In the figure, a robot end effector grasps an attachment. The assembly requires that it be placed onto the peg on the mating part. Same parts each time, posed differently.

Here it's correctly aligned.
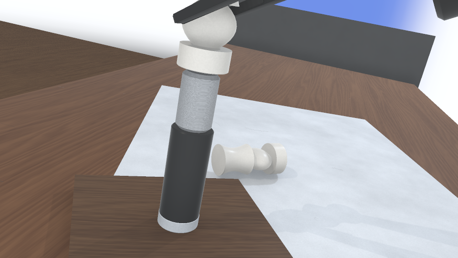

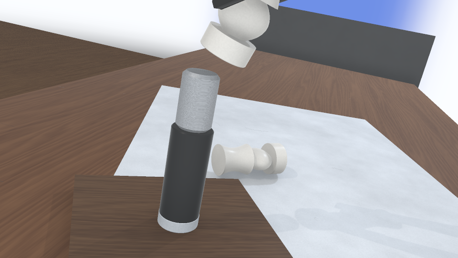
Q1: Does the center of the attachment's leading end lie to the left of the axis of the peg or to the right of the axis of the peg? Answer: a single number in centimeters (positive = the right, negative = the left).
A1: 0.87

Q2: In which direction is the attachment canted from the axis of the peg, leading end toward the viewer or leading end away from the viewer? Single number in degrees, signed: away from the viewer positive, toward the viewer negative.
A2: 4

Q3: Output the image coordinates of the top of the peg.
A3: [202, 71]

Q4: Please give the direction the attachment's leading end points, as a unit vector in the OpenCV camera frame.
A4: [-0.49, 0.80, 0.34]

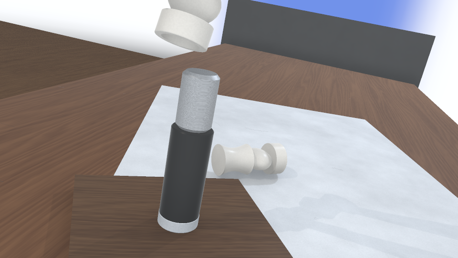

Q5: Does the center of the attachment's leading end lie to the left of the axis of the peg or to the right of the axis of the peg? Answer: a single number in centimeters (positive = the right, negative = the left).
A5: -1.21

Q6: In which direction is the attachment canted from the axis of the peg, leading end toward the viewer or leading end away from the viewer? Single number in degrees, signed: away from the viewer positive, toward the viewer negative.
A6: -19

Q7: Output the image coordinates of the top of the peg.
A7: [202, 71]

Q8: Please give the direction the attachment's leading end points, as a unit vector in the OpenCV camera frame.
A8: [-0.31, 0.95, -0.02]

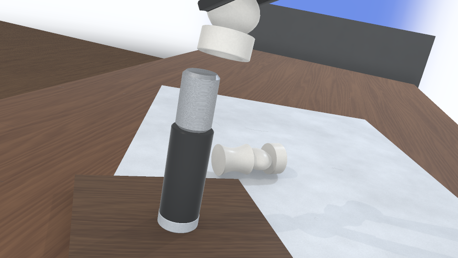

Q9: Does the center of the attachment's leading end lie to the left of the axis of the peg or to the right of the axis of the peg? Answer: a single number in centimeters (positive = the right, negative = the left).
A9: 0.87

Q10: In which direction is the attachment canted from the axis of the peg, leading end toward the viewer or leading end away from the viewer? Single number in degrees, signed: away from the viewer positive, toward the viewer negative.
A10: -14

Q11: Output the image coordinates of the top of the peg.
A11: [202, 71]

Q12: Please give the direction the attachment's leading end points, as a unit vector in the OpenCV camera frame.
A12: [-0.23, 0.97, 0.08]

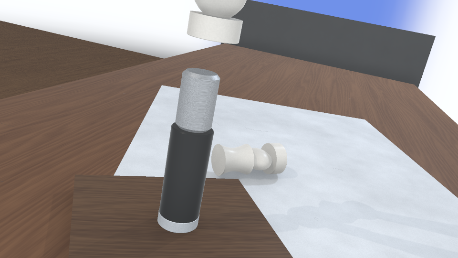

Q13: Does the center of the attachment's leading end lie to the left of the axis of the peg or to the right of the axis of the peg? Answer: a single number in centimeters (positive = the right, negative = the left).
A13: 0.26

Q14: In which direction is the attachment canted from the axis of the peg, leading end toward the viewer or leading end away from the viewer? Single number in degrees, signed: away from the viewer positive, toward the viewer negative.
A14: 0

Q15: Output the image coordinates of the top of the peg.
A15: [202, 71]

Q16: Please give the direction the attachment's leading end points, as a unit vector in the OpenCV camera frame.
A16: [-0.18, 0.93, 0.32]

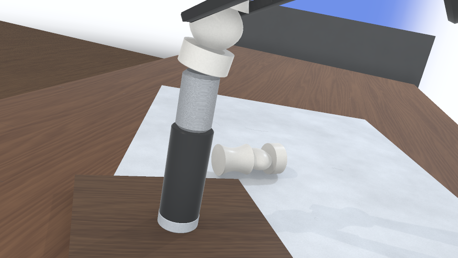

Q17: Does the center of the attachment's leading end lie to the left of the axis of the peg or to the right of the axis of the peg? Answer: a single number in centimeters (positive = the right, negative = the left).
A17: -0.01

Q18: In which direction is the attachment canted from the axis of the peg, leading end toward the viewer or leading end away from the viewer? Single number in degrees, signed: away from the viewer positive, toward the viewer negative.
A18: 2

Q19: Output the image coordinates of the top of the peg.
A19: [202, 71]

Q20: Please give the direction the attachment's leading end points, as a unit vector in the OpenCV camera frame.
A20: [-0.34, 0.88, 0.33]

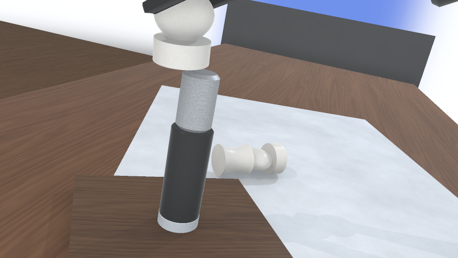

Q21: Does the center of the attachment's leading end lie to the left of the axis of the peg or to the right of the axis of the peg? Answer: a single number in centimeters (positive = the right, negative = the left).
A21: -1.04

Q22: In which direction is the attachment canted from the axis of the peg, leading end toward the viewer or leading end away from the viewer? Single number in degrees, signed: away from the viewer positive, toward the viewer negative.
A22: 6

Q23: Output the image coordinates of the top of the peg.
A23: [202, 71]

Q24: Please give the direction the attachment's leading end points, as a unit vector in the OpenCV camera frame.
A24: [-0.13, 0.90, 0.42]

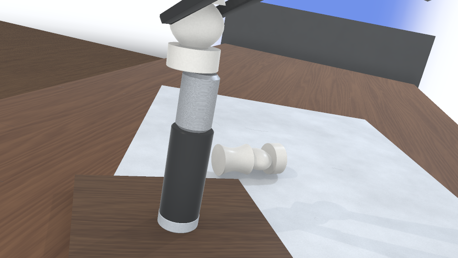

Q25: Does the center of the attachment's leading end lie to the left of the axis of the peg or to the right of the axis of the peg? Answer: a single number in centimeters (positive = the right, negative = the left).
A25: -0.50

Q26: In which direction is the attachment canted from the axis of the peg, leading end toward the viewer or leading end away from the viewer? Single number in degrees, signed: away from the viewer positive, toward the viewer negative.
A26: -1

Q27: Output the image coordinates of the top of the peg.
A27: [202, 71]

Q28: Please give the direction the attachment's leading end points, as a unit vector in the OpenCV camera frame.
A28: [-0.14, 0.94, 0.30]
